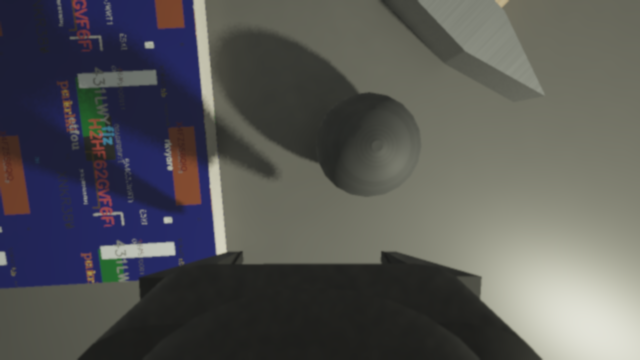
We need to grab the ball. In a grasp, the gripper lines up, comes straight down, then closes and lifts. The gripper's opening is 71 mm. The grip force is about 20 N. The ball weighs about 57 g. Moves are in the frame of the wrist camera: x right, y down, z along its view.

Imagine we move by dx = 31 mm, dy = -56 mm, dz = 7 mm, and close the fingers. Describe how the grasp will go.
It's held firmly, and lifts cleanly.

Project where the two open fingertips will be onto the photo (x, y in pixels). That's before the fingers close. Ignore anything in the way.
[304, 148] and [436, 149]

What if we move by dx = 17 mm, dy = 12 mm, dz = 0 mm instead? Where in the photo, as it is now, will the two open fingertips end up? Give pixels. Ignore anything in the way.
[275, 279] and [412, 279]

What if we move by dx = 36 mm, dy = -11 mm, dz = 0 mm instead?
[312, 235] and [449, 235]

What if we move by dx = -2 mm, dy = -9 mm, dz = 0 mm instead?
[239, 238] and [376, 239]

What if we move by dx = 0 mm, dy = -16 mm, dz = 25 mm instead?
[253, 218] and [372, 218]
